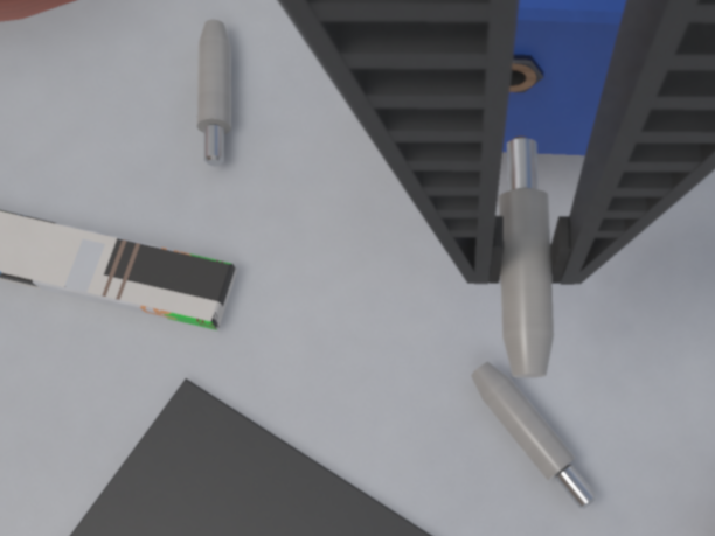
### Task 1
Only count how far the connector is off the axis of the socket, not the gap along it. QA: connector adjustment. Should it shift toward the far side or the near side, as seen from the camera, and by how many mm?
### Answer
Far side, 6.5 mm
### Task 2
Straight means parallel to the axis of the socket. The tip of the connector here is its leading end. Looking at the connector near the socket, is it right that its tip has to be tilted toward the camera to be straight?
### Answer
No
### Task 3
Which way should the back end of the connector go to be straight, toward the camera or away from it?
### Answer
Toward the camera, by 7°.
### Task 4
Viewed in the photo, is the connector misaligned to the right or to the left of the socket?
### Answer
Right
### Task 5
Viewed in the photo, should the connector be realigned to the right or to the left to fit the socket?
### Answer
Left
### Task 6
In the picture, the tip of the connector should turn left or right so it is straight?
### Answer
right
